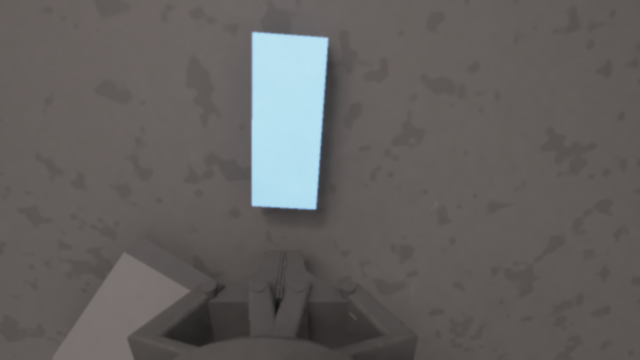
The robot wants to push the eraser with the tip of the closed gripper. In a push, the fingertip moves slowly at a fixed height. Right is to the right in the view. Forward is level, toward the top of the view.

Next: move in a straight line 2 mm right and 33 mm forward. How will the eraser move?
It slides along with almost no turn.
